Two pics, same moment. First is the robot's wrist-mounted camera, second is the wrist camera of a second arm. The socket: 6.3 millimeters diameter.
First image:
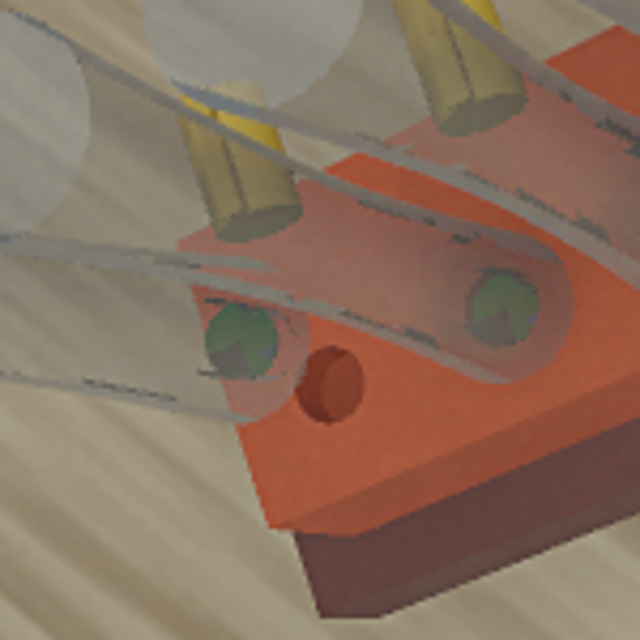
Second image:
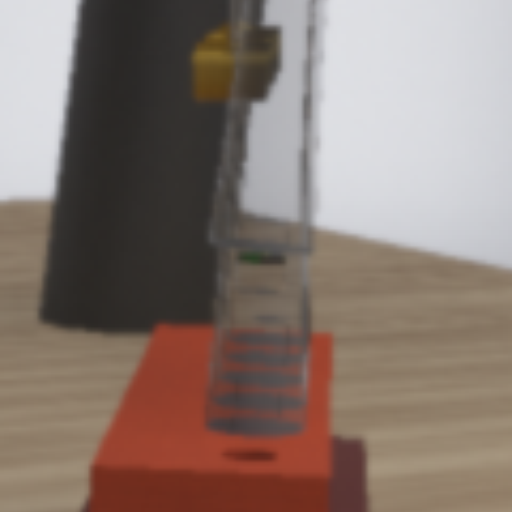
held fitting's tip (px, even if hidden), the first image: (263,345)
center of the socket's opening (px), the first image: (329,384)
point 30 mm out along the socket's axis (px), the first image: (143,343)
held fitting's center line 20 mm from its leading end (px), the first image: (133,325)
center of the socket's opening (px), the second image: (249,455)
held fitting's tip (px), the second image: (257,290)
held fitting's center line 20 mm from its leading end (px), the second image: (274,114)
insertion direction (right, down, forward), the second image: [-0.04, 0.99, 0.10]
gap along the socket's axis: 18.1 mm
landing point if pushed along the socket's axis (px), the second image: (251,448)
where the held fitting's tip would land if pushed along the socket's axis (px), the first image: (365,370)

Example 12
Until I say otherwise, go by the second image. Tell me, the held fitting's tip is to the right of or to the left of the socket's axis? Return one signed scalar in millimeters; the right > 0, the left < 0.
0.2

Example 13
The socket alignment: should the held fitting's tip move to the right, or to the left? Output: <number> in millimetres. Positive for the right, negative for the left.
-0.2

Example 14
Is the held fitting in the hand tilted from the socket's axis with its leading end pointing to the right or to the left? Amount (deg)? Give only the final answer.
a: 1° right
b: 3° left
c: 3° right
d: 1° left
b

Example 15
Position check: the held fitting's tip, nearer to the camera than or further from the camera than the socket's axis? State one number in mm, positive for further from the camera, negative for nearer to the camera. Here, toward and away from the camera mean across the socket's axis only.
3.4

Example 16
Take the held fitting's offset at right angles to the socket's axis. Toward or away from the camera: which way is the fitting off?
Away from the camera

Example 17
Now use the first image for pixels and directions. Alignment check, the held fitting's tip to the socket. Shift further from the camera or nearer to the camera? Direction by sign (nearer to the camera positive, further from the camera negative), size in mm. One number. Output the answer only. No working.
-2.8

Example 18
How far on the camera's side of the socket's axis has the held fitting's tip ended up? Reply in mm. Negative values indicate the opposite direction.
2.8
